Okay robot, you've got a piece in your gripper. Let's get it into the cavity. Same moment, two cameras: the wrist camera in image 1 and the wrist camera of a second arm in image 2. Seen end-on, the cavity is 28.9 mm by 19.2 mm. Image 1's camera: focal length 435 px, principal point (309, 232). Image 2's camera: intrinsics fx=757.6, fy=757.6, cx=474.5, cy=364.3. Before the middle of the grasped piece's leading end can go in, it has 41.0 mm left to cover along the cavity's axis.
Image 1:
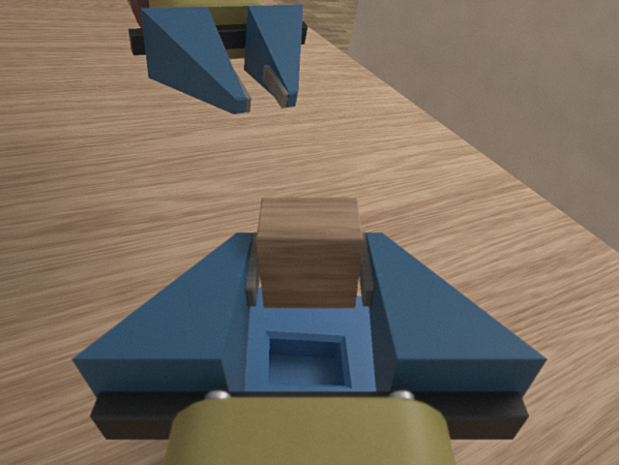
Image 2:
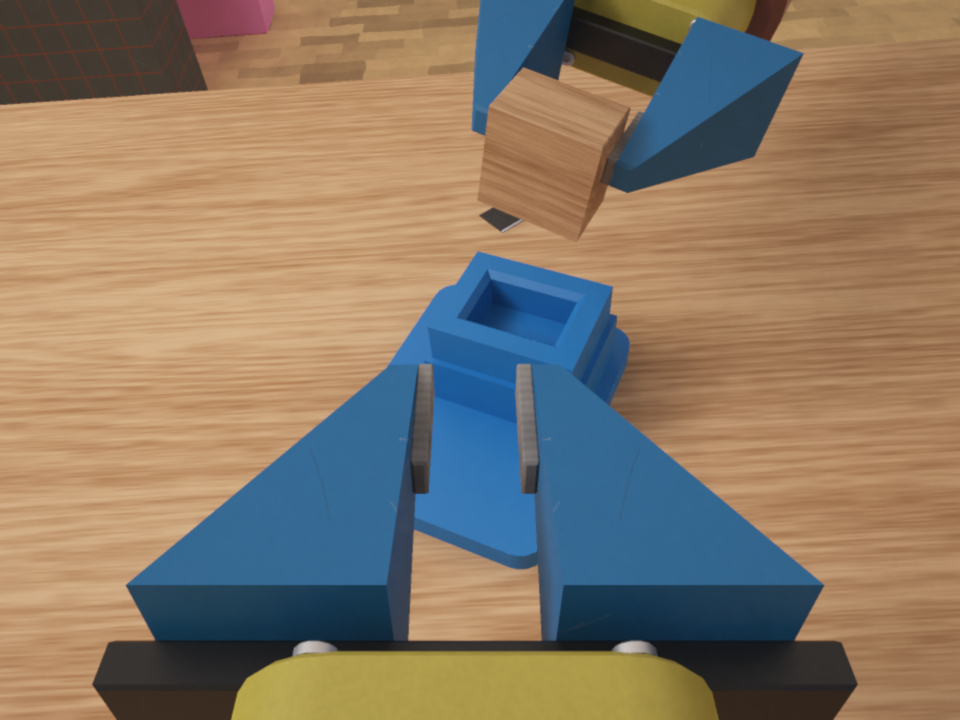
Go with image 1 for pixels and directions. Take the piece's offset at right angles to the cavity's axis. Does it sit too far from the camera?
No.
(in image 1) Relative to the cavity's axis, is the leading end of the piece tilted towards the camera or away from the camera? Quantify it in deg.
2° away
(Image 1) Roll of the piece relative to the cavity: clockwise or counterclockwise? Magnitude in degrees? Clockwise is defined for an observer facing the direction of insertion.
3° clockwise
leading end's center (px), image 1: (309, 286)
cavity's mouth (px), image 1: (306, 358)
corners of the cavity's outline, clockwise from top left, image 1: (269, 335), (341, 339), (346, 383), (268, 379)
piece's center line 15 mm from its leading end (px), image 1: (309, 252)
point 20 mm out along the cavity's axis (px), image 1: (316, 326)
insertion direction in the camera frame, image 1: [-0.17, 0.75, 0.64]
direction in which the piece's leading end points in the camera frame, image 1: [0.00, 0.75, 0.66]
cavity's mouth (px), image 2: (521, 306)
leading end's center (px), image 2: (540, 201)
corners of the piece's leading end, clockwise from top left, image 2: (507, 162), (603, 201), (576, 243), (477, 201)
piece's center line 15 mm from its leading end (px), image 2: (550, 155)
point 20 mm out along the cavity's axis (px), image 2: (520, 257)
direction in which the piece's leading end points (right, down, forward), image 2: [-0.09, 0.59, 0.80]
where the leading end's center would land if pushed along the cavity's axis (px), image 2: (539, 311)
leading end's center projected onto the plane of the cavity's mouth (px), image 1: (291, 358)
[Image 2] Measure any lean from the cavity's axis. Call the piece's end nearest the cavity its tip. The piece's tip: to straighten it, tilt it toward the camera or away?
Toward, by 4°.
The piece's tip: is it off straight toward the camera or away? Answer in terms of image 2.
Away, by 4°.
